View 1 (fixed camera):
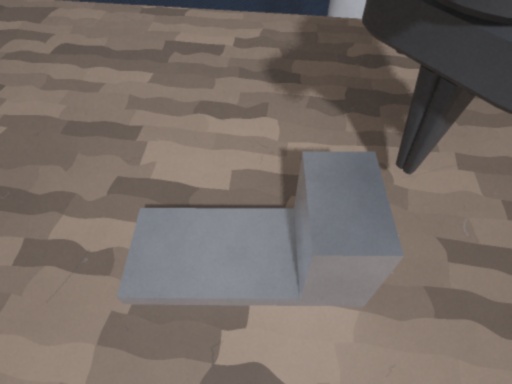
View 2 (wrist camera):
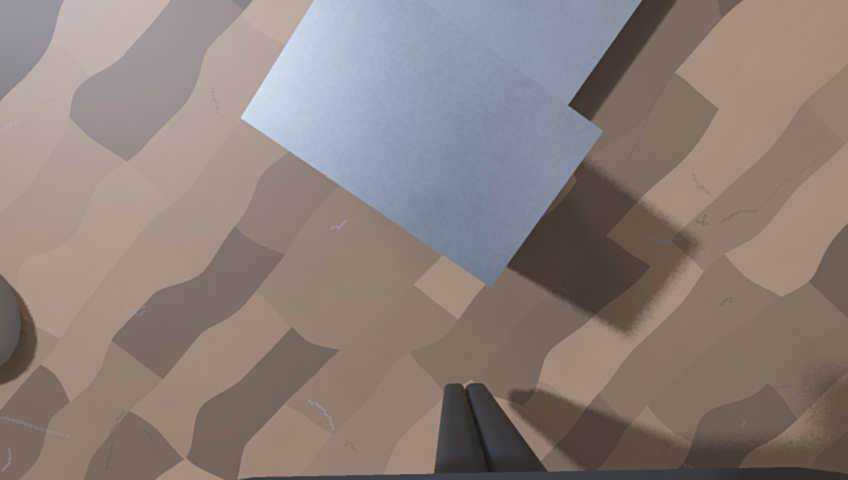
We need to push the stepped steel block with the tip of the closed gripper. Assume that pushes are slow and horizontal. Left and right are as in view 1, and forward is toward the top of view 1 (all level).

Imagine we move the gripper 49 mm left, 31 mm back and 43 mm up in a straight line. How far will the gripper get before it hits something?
About 41 mm
